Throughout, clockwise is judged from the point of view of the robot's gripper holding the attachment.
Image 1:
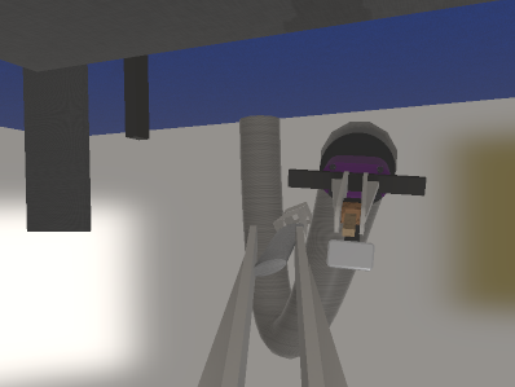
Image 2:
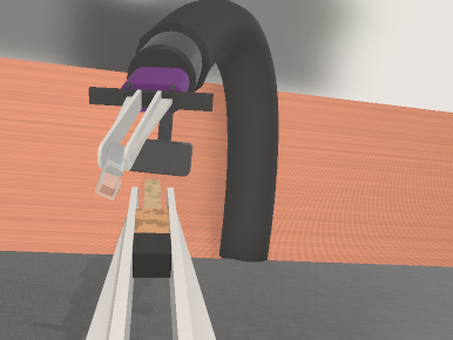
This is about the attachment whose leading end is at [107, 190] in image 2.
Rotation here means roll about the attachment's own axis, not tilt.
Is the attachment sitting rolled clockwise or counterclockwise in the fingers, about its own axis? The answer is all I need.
Counterclockwise

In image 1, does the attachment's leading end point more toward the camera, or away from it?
Away

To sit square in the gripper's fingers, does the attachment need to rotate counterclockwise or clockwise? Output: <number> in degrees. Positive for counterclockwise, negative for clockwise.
-24.2
